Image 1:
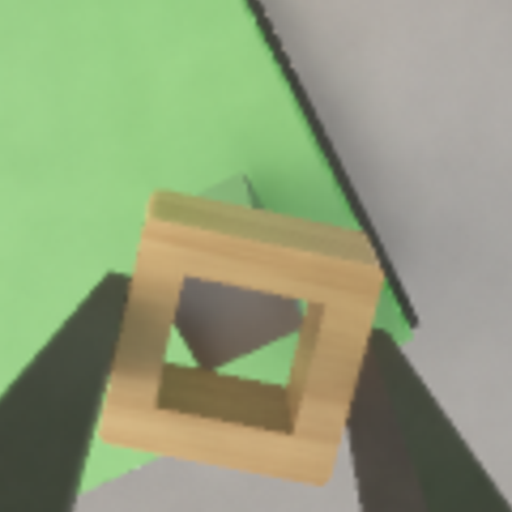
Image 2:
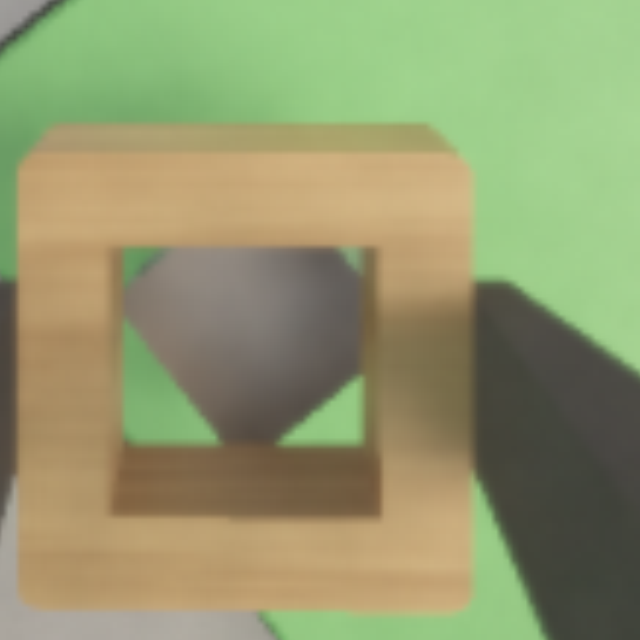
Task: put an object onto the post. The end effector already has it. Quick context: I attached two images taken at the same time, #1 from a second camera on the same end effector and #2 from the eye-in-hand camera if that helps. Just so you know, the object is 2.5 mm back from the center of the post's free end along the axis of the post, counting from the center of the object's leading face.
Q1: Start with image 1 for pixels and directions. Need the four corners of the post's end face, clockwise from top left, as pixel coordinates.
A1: (149, 282), (255, 231), (306, 326), (203, 375)
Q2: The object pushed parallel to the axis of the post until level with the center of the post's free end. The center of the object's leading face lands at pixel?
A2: (236, 306)
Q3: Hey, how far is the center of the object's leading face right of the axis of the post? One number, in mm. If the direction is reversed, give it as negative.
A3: 1
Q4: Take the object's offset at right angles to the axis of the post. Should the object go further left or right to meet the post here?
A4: left
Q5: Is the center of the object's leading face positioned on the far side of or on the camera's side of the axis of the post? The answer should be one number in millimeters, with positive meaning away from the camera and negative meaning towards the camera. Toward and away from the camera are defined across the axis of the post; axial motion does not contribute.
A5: 0
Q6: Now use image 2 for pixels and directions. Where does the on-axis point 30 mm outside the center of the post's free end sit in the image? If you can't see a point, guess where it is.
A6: (238, 389)
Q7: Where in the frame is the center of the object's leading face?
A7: (242, 323)
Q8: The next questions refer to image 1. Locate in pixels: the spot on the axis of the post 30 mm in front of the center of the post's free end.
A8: (240, 403)
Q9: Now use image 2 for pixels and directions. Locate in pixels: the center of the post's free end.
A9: (258, 318)
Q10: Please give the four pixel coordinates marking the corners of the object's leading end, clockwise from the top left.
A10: (43, 122), (442, 123), (443, 526), (42, 523)
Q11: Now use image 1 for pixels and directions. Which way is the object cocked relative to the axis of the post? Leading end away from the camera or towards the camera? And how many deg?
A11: 6° away
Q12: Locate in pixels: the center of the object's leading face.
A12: (237, 313)
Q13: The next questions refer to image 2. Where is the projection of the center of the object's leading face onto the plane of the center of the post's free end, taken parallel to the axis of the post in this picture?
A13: (244, 318)
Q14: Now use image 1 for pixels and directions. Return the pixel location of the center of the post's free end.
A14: (228, 305)
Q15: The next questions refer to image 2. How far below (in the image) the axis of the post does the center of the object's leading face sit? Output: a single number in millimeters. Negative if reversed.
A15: 0
